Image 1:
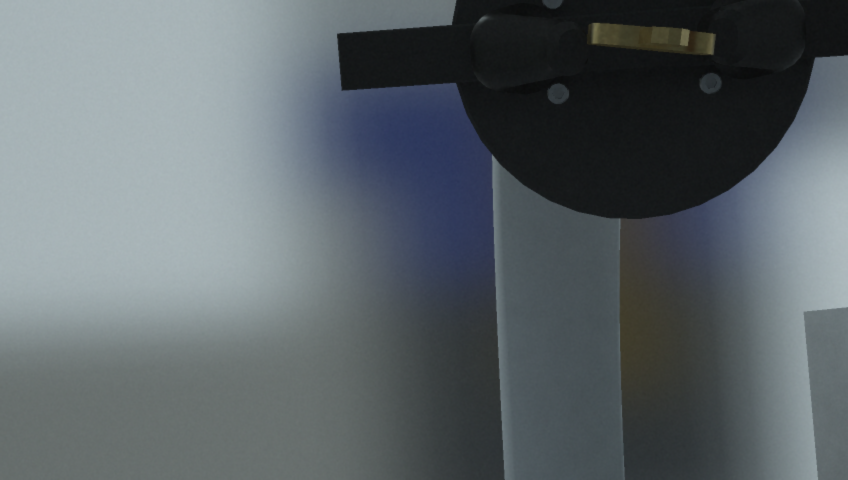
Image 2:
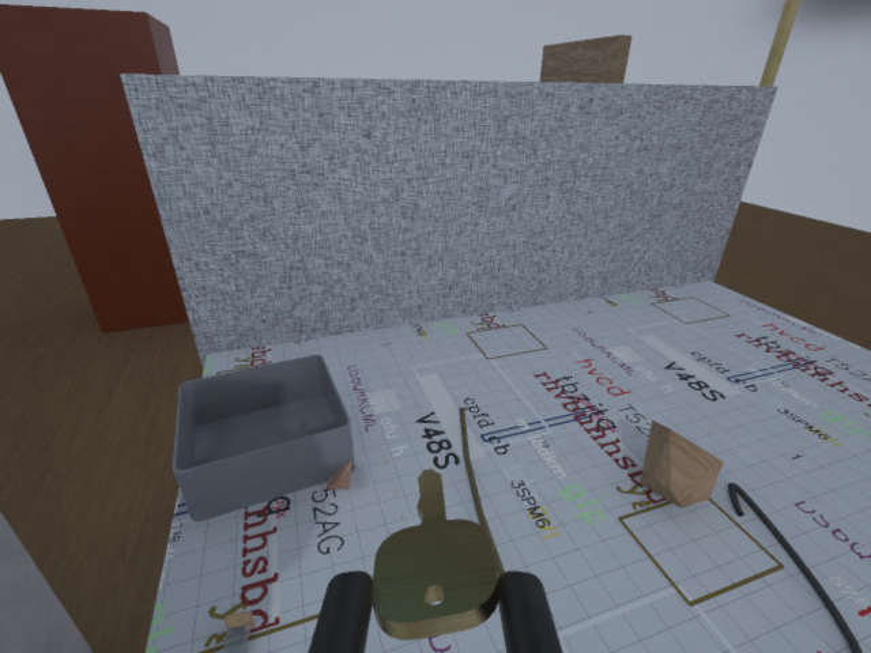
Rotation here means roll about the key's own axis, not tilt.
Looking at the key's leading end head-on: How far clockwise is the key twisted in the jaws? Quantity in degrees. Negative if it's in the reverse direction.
9
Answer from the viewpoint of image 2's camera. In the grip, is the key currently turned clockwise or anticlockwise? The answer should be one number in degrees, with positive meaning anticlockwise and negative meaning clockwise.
9
